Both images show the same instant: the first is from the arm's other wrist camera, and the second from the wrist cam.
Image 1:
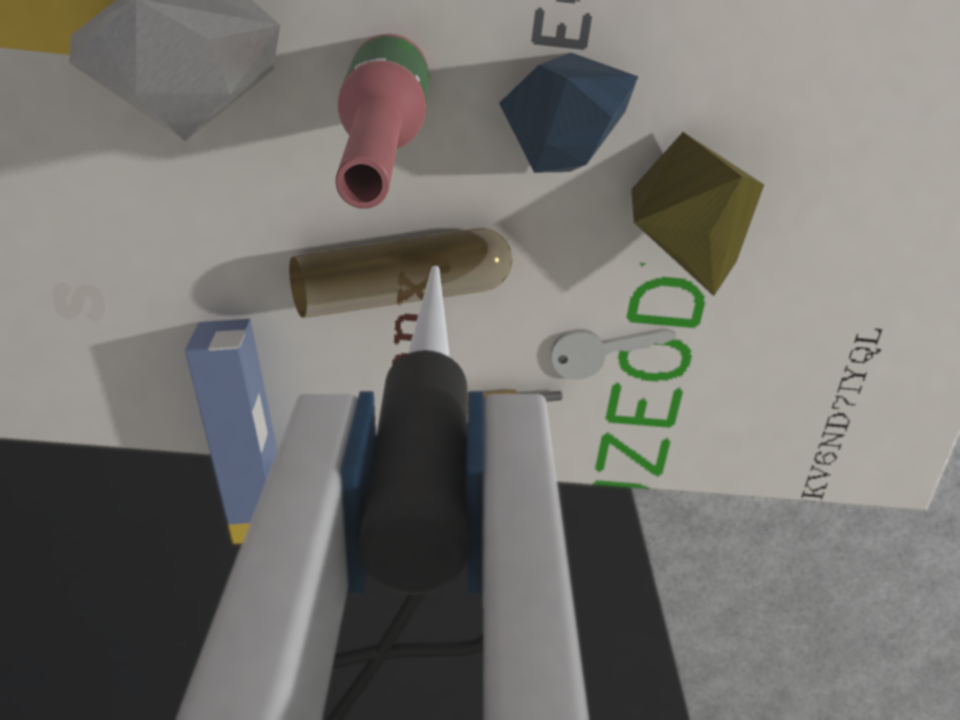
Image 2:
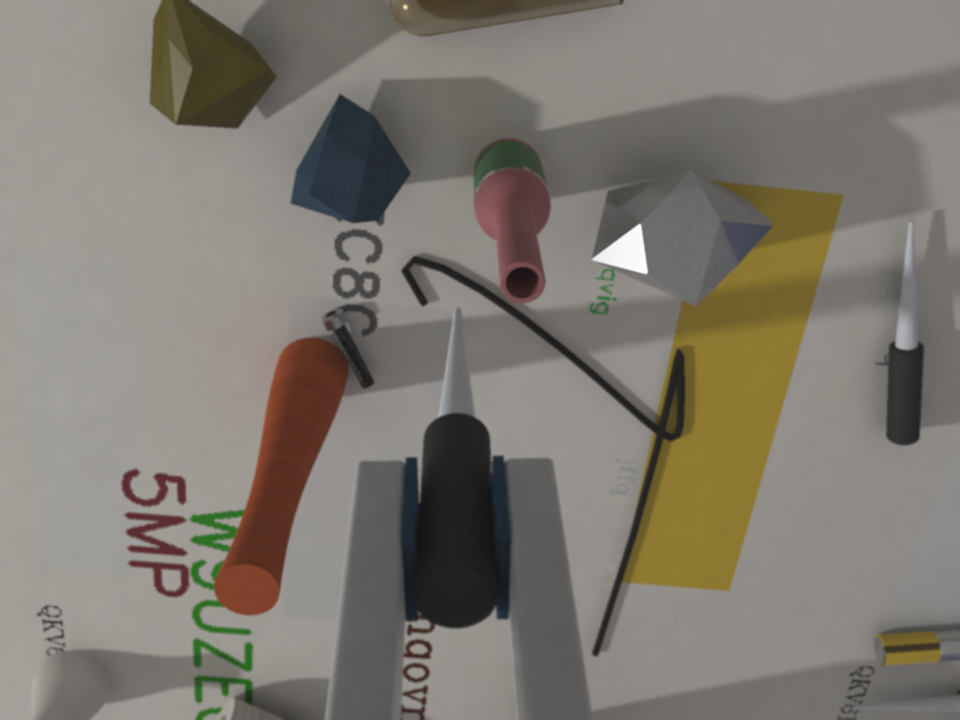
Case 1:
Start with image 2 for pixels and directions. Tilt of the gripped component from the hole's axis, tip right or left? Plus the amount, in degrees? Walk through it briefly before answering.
Tip at (457, 310)
50 mm back along its center line: (456, 427)
If it were straight, that would be at (455, 413)
The difference has a component of 0.0 px right
At about 4.99 px/mm, that's 0.0 / 4.99 = 0.0 mm
Its back end leans asin(0.0 / 50) = 0° that way
So: 0 degrees

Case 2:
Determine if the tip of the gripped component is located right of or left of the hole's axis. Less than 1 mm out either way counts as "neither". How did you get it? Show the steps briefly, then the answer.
Tip at (457, 310), hole at (522, 282)
Gap along the axis ≈ 34.1 mm
Pushed straight in, it lands at (458, 259)
Its miss has a component of 62.3 px left
Scale that way ≈ 3.6 px/mm
Offset = 62.3 / 3.6 = 17.3 mm
So: left

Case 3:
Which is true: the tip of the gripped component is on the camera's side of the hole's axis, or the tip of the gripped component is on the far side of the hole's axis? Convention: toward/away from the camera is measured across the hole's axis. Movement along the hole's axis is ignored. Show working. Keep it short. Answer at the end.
Image 2: tip at (457, 310), hole at (522, 282)
Image 1: tip at (435, 269), hole at (362, 183)
Let g be the gap along the axis, d the offset away from image 2's camera, and s the offset to the right in image 2
s ≈ -17.3 mm
In image 2 it looks 4.6 mm out along the axis: 0.39 g + 0.92 d + 0.08 s = 4.6
In image 1 it looks 13.2 mm out along the axis: 0.34 g - 0.88 d + 0.32 s = 13.2
Solving: g = 34.3 mm, d = -8.0 mm
So: camera's side

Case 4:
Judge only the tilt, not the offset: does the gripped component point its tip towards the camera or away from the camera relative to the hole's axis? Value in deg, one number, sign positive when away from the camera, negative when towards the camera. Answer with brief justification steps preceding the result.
Tip at (457, 310)
50 mm back along its center line: (456, 427)
If it were straight, that would be at (455, 413)
The difference has a component of 15.1 px away from the camera
At about 4.31 px/mm, that's 15.1 / 4.31 = 3.5 mm
Its back end leans asin(3.5 / 50) = 4° that way, so its tip points towards the camera
So: -4

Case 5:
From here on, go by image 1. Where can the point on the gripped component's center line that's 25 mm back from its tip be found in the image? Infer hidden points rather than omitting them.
(431, 316)

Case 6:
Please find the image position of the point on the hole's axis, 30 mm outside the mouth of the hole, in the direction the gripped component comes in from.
(350, 231)

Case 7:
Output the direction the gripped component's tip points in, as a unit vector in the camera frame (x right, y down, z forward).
[-0.02, -0.44, 0.90]

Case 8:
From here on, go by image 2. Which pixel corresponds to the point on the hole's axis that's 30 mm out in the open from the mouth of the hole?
(528, 328)

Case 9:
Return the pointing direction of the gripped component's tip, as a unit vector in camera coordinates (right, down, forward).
[-0.02, -0.52, 0.85]

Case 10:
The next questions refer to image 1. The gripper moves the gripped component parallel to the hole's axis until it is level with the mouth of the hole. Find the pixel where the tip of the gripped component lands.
(438, 211)

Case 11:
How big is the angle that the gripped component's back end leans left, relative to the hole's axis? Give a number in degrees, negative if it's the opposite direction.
+1

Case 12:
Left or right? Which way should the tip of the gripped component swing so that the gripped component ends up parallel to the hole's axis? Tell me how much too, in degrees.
1 degree left

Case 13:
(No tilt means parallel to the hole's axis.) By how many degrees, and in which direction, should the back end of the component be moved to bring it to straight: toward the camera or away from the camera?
4°, away from the camera
